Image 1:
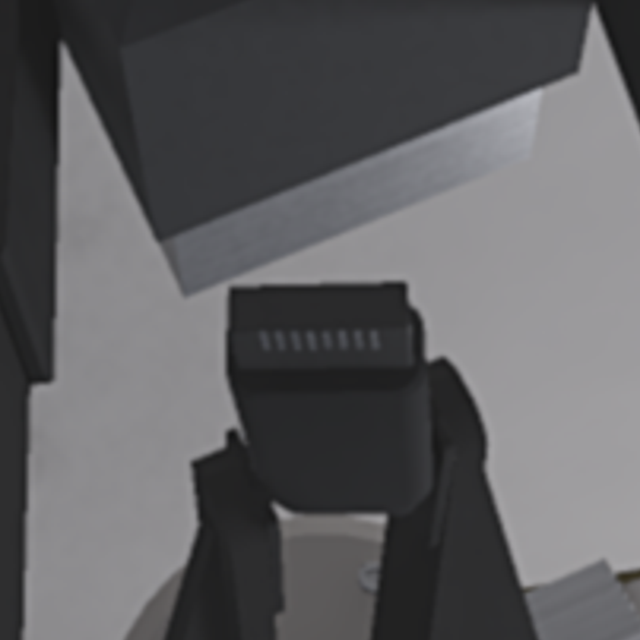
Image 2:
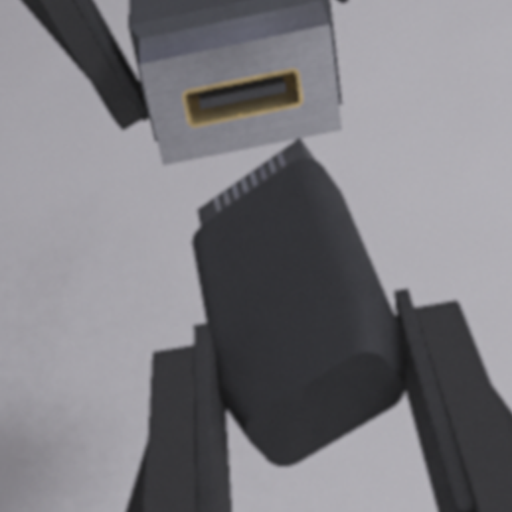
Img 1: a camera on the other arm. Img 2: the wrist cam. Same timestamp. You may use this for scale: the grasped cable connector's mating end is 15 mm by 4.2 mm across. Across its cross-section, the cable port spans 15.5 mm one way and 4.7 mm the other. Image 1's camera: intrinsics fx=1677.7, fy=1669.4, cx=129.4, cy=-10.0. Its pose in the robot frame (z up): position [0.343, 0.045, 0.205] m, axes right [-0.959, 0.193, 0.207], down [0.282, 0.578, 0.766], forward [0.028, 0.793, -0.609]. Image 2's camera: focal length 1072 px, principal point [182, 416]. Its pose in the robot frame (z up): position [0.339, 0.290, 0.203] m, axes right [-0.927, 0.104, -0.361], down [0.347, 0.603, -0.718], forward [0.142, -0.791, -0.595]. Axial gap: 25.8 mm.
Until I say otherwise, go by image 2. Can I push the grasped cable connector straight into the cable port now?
No. Tilt the grasped cable connector's back end 3.8° to the left, pivoting on its leading end. Roll it 24.6° clockwise, as seen from its back end. Then guide it straight in.

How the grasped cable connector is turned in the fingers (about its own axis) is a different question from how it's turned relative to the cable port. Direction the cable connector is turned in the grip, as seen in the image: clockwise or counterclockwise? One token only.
counterclockwise

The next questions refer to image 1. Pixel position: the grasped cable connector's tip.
[317, 305]

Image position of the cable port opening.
[312, 140]

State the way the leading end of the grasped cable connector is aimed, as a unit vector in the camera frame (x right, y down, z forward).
[-0.16, -0.57, -0.80]

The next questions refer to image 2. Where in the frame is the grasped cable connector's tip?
[256, 185]

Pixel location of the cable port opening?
[242, 98]

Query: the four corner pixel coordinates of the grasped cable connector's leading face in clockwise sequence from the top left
[195, 209], [299, 135], [318, 162], [215, 233]

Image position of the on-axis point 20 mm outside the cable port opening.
[253, 164]

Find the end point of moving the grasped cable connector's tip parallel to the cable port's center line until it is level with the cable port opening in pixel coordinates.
[242, 97]

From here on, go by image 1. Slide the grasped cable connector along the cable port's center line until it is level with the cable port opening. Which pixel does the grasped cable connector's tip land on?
[312, 142]

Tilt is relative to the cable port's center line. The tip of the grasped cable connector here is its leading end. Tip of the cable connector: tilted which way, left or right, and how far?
3.4° to the left

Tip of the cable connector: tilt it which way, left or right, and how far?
3.4° to the right

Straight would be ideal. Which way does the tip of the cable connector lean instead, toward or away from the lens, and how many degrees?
Toward the lens, 1.6°

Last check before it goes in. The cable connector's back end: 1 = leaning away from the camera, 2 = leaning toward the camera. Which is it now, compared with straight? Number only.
1
